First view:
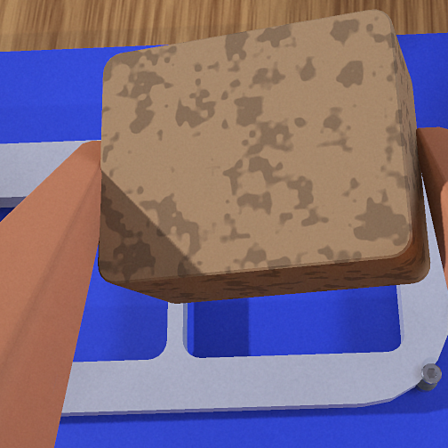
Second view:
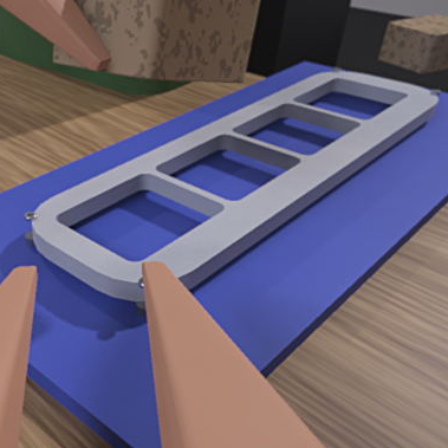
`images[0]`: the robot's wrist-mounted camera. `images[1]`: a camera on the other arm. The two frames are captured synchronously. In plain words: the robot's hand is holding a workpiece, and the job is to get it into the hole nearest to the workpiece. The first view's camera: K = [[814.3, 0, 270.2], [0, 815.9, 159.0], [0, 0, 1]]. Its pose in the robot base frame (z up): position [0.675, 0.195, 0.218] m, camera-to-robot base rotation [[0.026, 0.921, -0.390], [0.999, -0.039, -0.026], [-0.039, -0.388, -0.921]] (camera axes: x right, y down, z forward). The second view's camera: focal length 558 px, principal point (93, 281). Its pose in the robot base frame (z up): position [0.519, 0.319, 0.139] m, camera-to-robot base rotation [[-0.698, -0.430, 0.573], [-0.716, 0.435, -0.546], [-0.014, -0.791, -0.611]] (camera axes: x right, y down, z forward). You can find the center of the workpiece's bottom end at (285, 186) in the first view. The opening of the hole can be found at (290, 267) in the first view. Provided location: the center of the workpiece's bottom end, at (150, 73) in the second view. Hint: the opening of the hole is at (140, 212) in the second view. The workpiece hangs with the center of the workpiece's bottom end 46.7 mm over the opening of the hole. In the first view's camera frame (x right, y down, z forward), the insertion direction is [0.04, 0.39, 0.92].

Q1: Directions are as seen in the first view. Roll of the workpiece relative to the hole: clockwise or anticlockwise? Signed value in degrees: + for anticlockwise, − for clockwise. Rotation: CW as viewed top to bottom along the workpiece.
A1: 0
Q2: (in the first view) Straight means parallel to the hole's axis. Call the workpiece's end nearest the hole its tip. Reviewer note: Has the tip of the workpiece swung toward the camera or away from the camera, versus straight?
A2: The tip has swung 5° away from the camera.
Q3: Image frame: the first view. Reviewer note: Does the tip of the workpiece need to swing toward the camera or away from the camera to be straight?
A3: The tip needs to swing 5° toward the camera.
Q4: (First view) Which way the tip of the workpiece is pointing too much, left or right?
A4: It points too much to the right.
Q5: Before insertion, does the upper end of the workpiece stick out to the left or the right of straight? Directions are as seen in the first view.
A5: left
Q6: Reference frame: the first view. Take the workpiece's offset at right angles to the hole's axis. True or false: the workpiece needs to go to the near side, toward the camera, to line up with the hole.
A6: True
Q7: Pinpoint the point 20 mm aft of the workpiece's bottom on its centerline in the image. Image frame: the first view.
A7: (249, 151)
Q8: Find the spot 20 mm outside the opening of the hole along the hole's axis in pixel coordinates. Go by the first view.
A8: (289, 240)
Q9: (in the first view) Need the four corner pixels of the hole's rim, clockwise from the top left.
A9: (185, 190), (391, 182), (406, 351), (182, 358)
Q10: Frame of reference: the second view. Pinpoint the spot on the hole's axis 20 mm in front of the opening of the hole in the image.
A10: (143, 157)
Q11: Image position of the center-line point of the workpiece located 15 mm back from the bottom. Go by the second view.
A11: (158, 15)
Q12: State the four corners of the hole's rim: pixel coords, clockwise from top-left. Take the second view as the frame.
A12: (50, 217), (145, 171), (229, 206), (135, 265)
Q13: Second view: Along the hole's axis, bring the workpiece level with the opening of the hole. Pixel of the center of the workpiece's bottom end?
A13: (143, 213)
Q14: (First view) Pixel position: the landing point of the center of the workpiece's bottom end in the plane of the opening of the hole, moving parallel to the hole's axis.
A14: (290, 261)
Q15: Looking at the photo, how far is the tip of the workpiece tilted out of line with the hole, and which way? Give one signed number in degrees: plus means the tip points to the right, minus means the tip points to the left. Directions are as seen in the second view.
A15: -6°
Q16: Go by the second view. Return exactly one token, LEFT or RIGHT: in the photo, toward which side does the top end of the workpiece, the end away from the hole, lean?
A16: RIGHT
